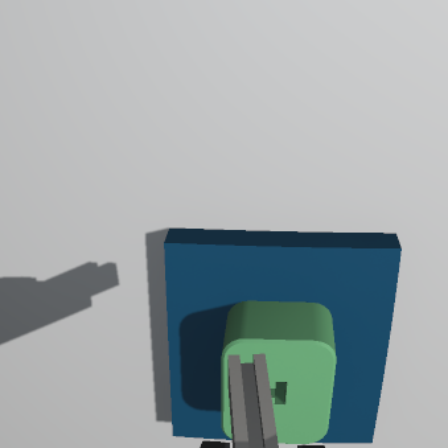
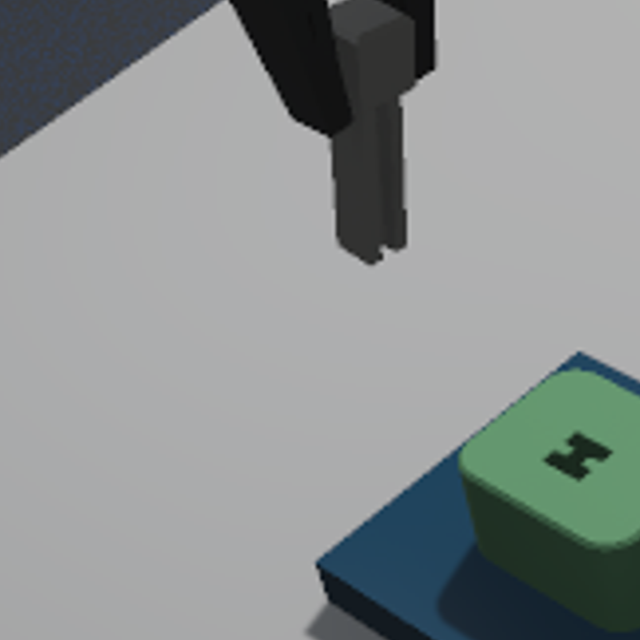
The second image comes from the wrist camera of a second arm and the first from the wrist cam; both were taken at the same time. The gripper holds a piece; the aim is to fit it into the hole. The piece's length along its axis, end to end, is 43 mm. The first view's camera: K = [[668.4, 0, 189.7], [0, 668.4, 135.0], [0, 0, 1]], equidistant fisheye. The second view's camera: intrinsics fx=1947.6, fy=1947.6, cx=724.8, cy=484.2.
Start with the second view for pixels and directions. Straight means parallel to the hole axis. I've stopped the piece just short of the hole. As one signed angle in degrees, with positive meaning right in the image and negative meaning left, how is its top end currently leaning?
9°

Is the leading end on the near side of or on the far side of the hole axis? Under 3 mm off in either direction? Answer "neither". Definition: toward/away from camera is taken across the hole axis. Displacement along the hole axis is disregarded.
Far side

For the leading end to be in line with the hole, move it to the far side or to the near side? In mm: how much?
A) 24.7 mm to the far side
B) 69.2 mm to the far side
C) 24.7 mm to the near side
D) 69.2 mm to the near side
C

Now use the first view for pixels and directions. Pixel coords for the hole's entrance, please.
(270, 393)

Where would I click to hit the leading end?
(246, 367)

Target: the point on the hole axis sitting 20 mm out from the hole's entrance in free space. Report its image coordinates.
(268, 439)

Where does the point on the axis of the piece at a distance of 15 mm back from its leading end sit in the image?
(251, 416)

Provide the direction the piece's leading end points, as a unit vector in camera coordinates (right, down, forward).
[-0.01, -0.39, 0.92]

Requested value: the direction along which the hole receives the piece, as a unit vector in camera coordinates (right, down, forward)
[0.13, -0.30, 0.95]

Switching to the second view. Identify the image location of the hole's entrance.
(577, 455)

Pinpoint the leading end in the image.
(372, 245)

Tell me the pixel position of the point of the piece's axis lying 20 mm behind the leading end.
(366, 144)

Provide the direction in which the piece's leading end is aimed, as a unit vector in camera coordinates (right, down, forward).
[-0.08, 0.74, 0.67]

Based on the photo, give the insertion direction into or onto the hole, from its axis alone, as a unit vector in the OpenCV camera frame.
[0.08, 0.71, 0.70]

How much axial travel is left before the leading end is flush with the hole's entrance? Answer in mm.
34.1 mm

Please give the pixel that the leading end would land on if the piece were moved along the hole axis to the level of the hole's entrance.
(411, 396)

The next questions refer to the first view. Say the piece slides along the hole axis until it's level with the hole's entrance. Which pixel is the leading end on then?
(253, 291)

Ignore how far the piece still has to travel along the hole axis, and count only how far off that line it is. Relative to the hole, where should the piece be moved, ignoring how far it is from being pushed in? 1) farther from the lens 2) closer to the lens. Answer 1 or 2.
1

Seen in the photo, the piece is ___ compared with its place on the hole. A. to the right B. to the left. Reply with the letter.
B

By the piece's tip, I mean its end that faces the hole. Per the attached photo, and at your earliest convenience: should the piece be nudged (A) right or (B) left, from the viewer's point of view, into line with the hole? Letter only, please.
A
